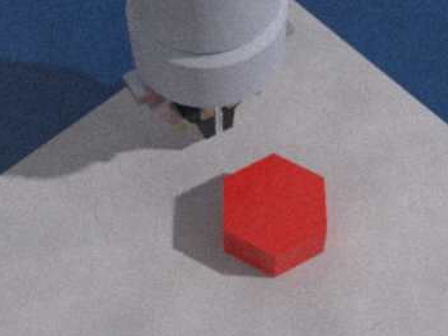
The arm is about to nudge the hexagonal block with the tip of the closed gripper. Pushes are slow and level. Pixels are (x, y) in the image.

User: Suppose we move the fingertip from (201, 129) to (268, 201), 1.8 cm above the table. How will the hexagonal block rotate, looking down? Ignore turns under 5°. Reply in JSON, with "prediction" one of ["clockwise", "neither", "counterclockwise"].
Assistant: {"prediction": "neither"}
